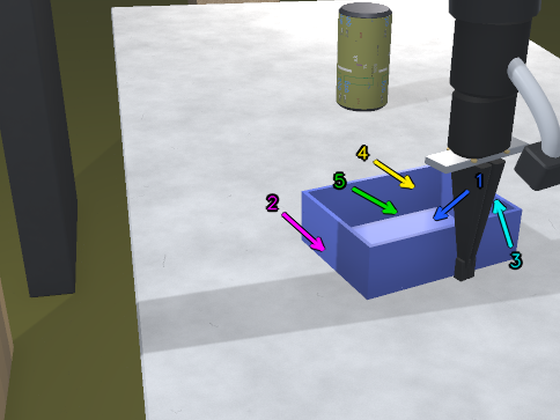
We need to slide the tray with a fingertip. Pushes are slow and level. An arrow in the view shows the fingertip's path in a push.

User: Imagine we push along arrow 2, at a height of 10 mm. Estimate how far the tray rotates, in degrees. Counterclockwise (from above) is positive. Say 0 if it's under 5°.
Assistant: 21
